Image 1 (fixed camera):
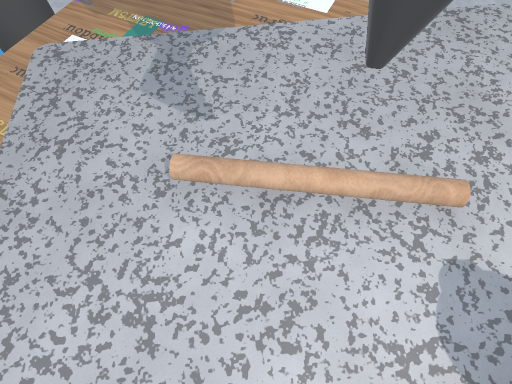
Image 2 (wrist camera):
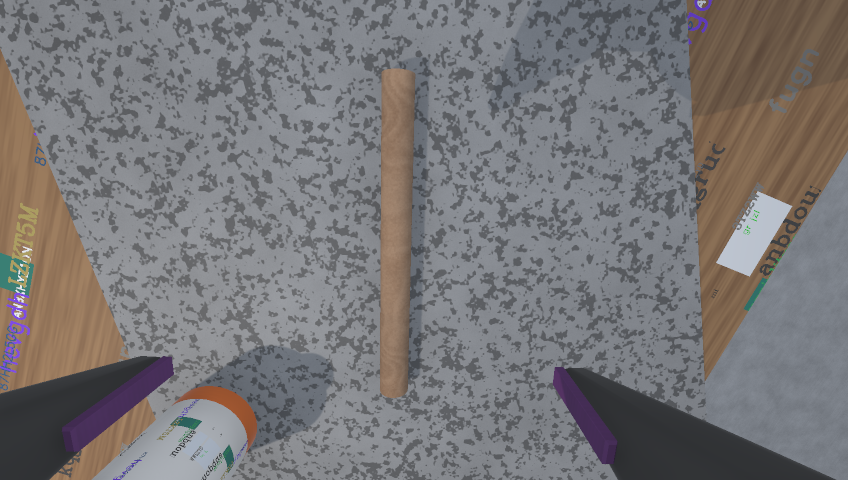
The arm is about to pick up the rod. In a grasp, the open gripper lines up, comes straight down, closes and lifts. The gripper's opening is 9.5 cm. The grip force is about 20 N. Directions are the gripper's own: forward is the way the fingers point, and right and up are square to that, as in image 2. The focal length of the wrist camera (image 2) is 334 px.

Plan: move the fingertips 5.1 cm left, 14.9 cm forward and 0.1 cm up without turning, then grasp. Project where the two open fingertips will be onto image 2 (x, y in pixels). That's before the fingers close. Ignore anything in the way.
(257, 239) and (396, 243)

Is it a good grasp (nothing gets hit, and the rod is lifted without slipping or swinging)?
No.

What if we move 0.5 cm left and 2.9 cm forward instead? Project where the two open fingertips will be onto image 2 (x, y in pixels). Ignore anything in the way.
(223, 315) and (505, 323)

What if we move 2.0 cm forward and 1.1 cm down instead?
(225, 358) and (524, 366)
